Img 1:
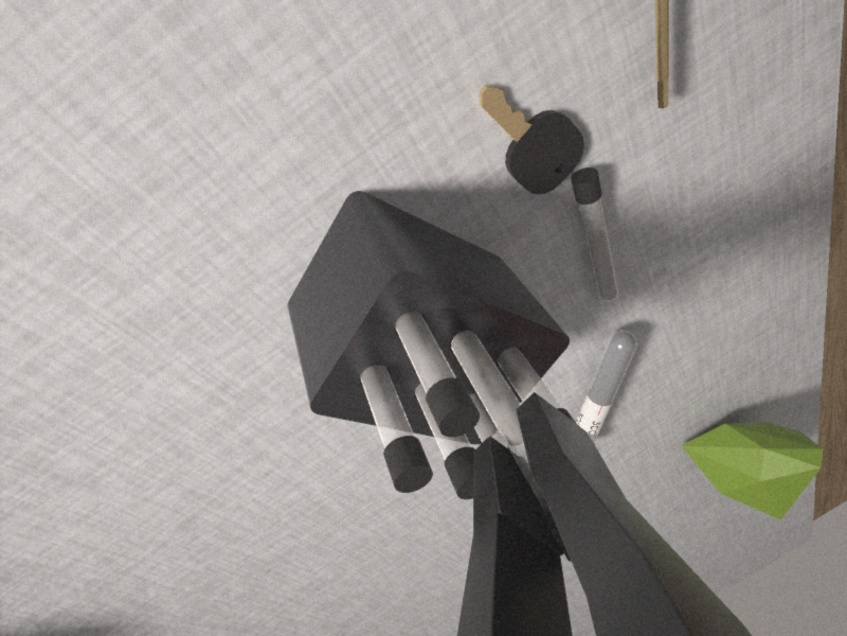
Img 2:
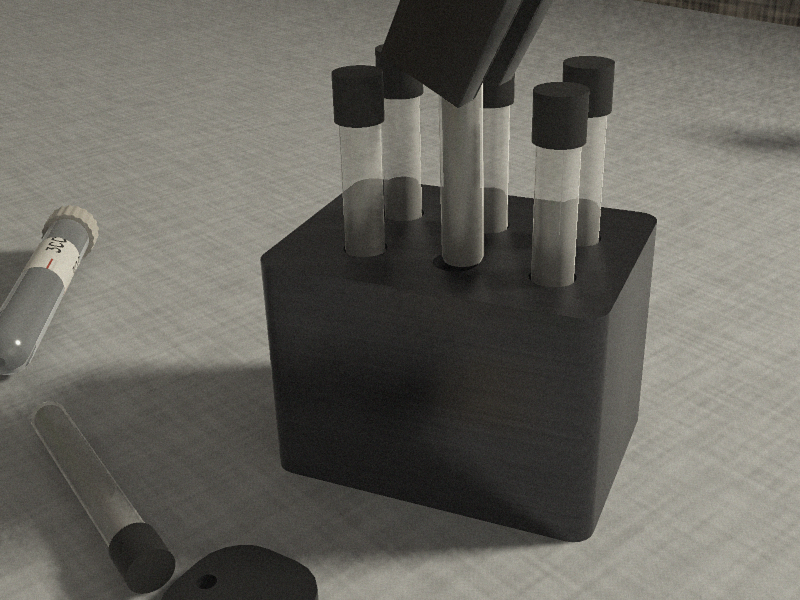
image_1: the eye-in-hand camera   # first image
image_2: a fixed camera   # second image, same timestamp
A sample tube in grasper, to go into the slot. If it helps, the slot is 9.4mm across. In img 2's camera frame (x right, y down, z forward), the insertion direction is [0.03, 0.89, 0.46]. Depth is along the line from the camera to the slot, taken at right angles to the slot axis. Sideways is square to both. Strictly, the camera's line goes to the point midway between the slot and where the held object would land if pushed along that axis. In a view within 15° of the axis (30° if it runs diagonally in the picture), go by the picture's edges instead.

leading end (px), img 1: [463, 340]
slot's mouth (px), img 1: [463, 342]
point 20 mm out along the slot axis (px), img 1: [491, 387]
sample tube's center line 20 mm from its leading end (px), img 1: [491, 387]
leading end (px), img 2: [462, 259]
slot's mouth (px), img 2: [455, 261]
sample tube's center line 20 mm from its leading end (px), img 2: [461, 164]
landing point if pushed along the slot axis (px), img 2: [462, 266]
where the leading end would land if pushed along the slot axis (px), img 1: [461, 337]

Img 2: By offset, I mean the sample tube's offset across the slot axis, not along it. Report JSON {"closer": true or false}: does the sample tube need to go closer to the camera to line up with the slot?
{"closer": false}

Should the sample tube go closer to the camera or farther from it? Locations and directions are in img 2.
Farther

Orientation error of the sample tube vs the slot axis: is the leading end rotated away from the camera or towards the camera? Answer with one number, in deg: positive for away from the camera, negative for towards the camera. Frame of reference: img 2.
-1

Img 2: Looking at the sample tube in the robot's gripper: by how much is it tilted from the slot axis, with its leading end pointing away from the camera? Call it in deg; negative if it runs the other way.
-1

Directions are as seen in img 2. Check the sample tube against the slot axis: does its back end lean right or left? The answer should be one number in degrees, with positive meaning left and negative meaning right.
1

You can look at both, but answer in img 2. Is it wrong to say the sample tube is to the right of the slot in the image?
No

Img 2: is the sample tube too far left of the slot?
no
